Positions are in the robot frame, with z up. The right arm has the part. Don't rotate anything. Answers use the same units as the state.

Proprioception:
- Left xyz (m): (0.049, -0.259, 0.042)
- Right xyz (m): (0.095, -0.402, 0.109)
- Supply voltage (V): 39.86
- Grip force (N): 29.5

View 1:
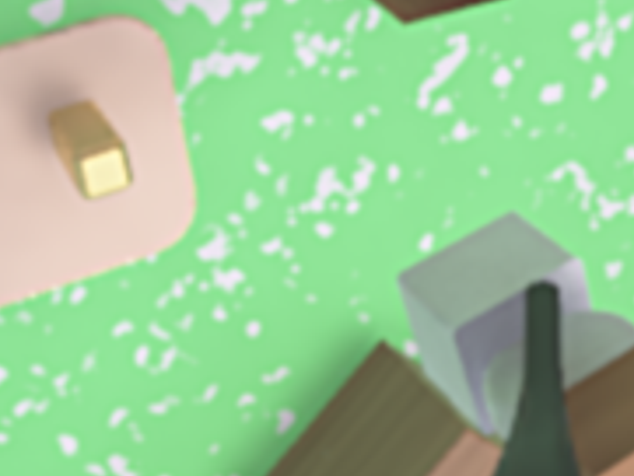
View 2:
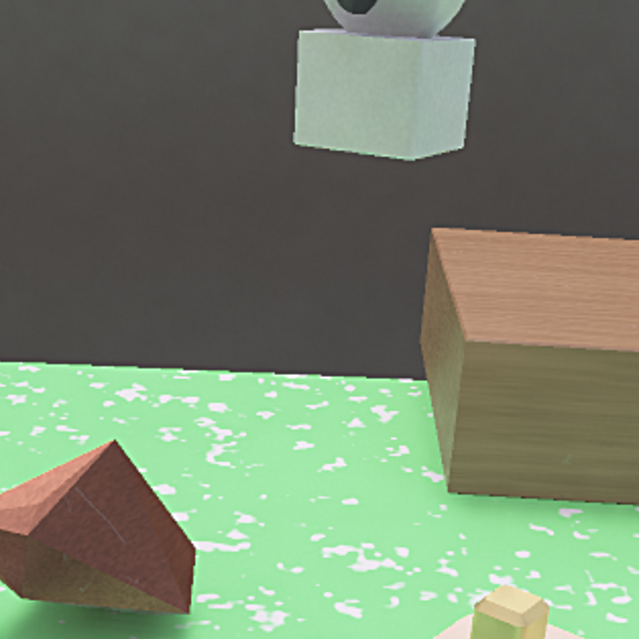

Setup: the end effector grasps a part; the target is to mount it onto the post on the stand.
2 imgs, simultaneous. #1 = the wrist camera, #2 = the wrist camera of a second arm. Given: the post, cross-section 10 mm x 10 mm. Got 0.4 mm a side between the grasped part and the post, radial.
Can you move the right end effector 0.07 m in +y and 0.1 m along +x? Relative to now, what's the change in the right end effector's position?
(0.100, 0.070, 0.000)
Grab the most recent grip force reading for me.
29.5 N
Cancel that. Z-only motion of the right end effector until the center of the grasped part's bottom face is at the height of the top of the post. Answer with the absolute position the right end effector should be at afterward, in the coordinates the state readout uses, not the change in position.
(0.095, -0.402, 0.044)
